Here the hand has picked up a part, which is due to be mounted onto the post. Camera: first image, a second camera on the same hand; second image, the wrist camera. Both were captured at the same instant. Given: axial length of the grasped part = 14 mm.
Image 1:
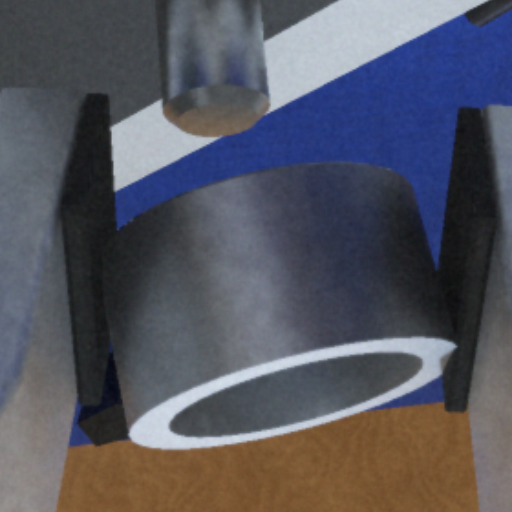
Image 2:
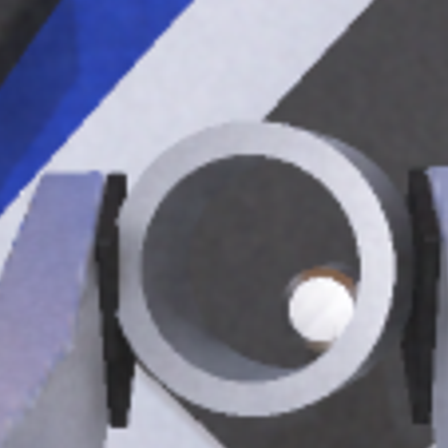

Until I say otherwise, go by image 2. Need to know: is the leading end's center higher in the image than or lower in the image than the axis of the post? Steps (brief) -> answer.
Leading end at (287, 264), post at (320, 309)
Gap along the axis ≈ 8.0 mm
Pushed straight on, it lands at (295, 262)
Its miss has a component of 47.0 px toward the top of the picture
Scale that way ≈ 9.5 px/mm
Offset = 47.0 / 9.5 = 4.9 mm
Answer: Higher
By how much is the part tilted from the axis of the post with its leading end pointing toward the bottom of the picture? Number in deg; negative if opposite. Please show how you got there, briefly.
Leading end at (287, 264)
10 mm back along its center line: (260, 267)
If it were straight, that would be at (274, 267)
The difference has a component of 0.2 px toward the bottom of the picture
At about 10.71 px/mm, that's 0.2 / 10.71 = 0.0 mm
Its rear end leans asin(0.0 / 10) = 0° that way
Answer: 0
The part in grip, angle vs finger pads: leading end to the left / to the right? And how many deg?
Right, 15°
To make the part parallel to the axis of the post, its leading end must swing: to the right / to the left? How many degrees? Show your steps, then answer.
Leading end at (287, 264)
10 mm back along its center line: (260, 267)
If it were straight, that would be at (274, 267)
The difference has a component of 13.9 px to the left
At about 10.63 px/mm, that's 13.9 / 10.63 = 1.3 mm
Its rear end leans asin(1.3 / 10) = 7° that way, so its leading end points to the right
Answer: Left, 7°
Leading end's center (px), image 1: (258, 229)
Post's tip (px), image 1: (217, 120)
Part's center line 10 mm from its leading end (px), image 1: (285, 343)
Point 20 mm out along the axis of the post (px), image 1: (238, 357)
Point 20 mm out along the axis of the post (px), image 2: (300, 321)
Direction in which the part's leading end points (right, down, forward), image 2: [0.27, -0.02, 0.96]
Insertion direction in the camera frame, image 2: [0.14, -0.02, 0.99]
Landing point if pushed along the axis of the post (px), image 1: (249, 141)
